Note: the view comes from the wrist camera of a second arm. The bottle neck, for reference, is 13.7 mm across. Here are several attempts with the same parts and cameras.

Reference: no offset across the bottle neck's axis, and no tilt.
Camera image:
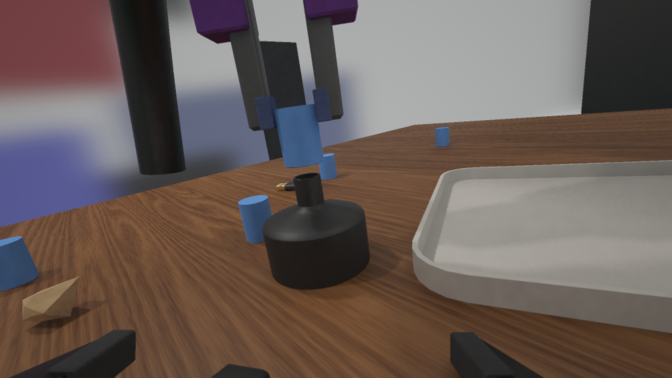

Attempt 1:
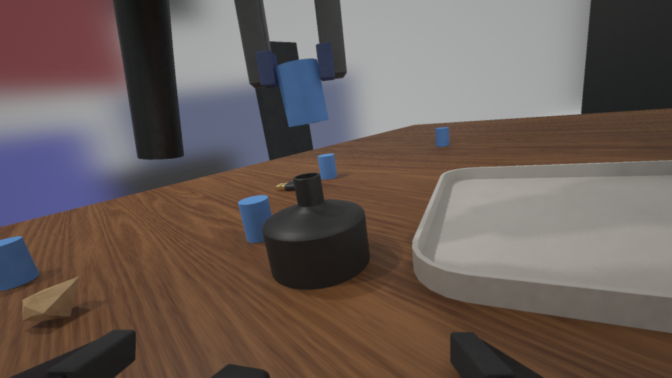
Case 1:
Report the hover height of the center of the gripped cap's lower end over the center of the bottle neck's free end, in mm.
24.8 mm

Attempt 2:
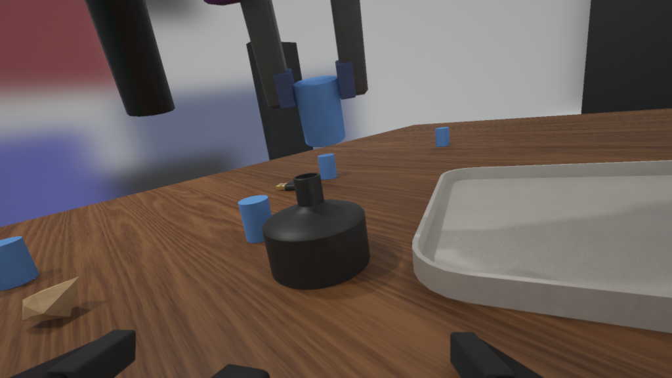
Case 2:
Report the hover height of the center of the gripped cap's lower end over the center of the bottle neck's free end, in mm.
16.5 mm

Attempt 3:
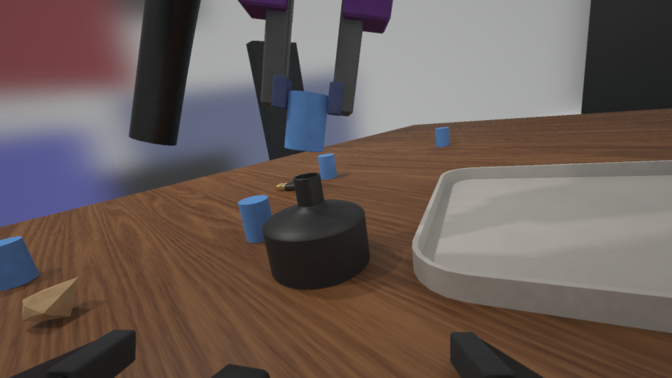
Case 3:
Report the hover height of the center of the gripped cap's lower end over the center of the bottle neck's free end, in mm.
12.3 mm

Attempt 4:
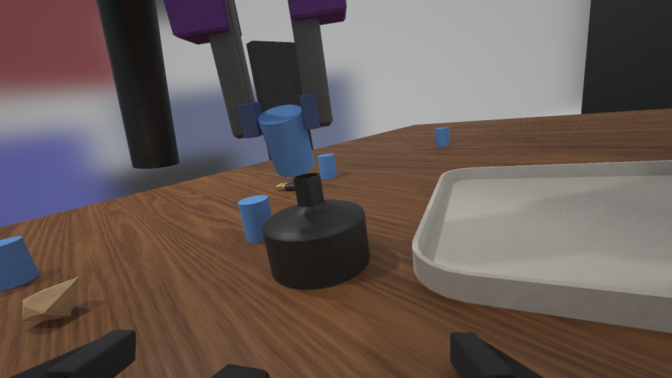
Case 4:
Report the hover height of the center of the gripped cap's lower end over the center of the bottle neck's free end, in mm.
6.0 mm

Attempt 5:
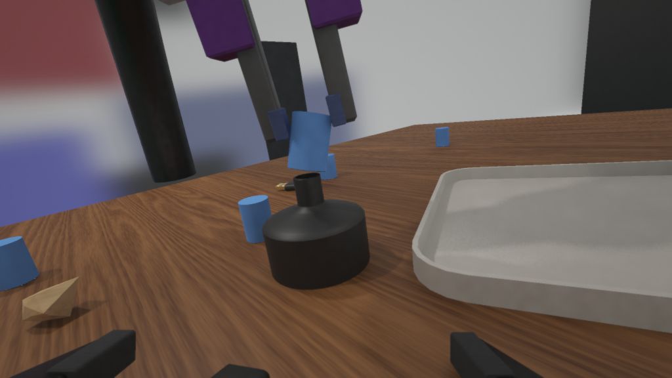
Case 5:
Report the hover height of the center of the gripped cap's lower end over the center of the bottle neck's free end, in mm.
2.8 mm

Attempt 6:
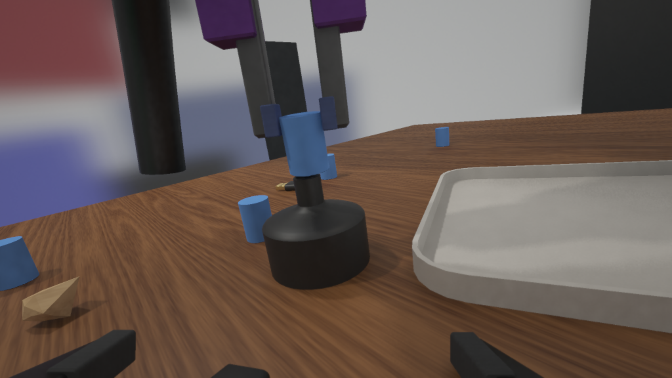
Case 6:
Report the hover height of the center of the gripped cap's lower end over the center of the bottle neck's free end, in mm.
2.6 mm

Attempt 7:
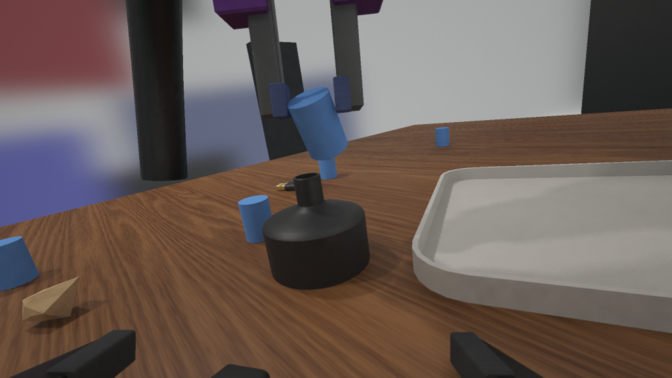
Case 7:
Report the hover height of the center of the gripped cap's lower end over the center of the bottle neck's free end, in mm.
11.6 mm
